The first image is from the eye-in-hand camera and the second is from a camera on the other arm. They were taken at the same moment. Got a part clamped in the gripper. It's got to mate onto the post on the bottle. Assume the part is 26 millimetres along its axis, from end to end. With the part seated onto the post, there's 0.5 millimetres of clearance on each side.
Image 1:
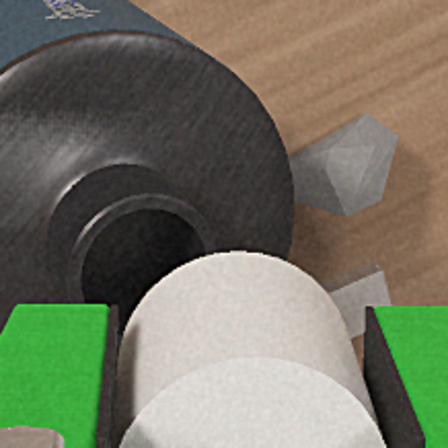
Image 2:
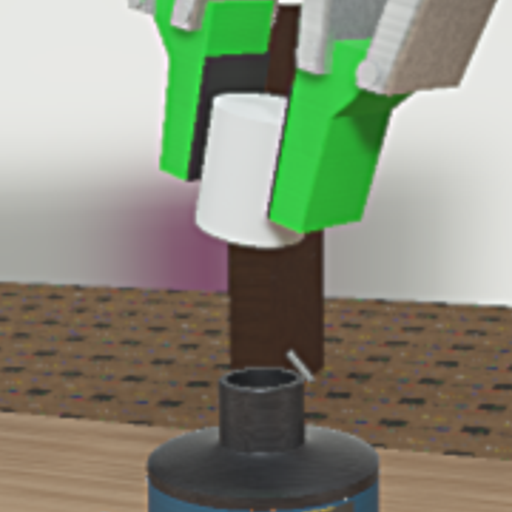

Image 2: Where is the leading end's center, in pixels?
[249, 227]
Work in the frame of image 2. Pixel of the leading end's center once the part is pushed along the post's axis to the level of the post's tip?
[251, 379]
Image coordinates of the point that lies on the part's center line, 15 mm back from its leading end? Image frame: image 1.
[243, 435]
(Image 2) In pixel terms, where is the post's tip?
[261, 378]
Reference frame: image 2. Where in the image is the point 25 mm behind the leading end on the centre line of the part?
[269, 114]
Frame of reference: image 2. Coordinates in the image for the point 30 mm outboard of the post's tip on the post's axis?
[259, 246]
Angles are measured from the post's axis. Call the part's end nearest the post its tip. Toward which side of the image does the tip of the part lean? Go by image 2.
Left
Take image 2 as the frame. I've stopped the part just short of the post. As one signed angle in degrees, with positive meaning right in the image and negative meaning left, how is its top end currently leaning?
10.6°
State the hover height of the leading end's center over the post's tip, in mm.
34.3 mm
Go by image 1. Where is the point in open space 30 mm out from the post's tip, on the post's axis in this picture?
[212, 369]
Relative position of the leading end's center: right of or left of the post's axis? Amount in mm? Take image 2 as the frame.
left, 2.1 mm
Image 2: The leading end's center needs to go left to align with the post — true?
no
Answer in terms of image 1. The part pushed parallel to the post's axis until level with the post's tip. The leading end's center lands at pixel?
[153, 257]
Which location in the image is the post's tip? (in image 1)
[144, 272]
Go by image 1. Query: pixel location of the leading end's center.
[235, 366]
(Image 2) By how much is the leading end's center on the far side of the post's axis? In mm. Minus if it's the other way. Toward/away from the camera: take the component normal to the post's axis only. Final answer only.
-0.6
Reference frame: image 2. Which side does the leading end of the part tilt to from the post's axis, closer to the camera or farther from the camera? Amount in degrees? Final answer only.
farther, 9.8°
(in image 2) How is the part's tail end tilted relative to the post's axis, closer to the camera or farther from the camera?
closer
